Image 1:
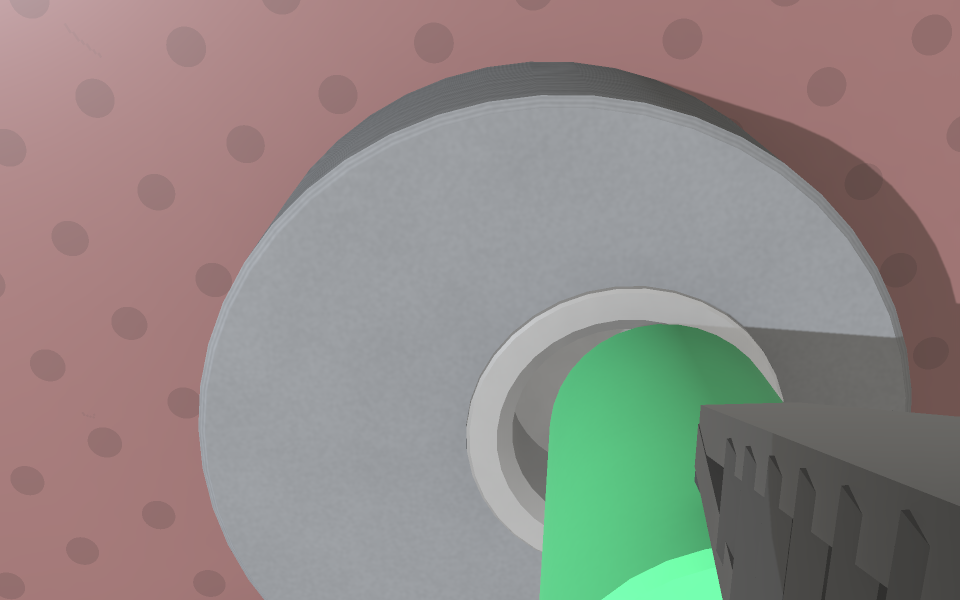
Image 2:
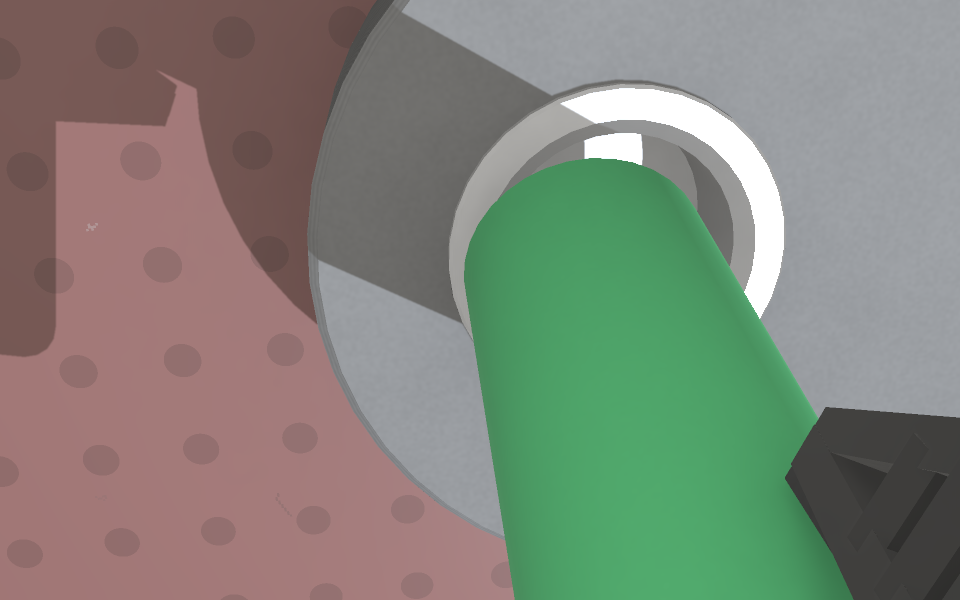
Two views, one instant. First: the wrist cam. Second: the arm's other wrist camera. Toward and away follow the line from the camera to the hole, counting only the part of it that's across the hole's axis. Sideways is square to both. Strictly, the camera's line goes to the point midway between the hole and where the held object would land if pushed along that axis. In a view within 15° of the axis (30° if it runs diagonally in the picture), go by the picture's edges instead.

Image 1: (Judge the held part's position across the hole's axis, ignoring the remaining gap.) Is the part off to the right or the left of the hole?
It's off to the right.
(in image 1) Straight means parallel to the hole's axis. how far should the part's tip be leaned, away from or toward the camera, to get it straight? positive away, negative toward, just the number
-11°
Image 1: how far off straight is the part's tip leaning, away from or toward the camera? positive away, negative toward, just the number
+11°
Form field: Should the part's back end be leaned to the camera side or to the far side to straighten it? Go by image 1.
The back end should be leaned 11° to the far side.
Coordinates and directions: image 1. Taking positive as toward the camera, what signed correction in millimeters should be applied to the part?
-0.7 mm
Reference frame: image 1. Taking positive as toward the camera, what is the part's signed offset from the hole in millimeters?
+0.7 mm
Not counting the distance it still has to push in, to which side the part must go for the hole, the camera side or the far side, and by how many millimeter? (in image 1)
To the far side, 0.7 mm.
